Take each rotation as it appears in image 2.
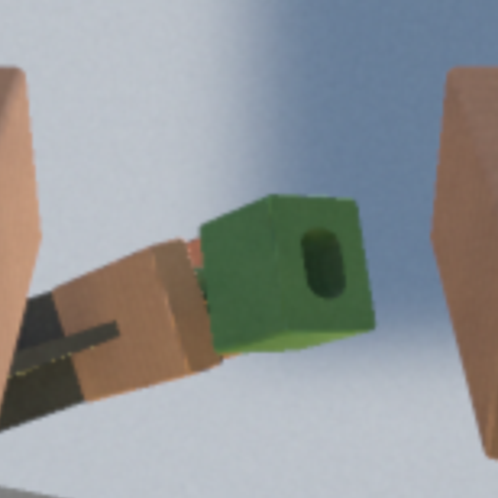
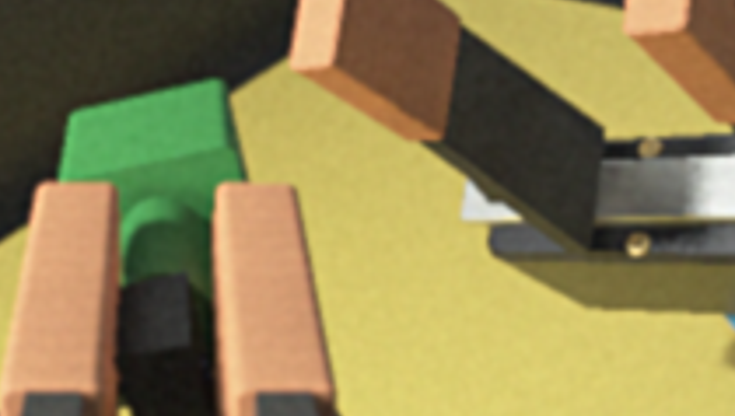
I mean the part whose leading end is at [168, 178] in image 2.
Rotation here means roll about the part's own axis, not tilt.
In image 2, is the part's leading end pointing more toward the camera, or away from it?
away
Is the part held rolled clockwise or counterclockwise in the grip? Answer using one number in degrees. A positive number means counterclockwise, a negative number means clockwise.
14
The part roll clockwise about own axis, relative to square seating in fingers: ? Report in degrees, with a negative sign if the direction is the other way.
-14
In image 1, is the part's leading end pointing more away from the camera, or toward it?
toward
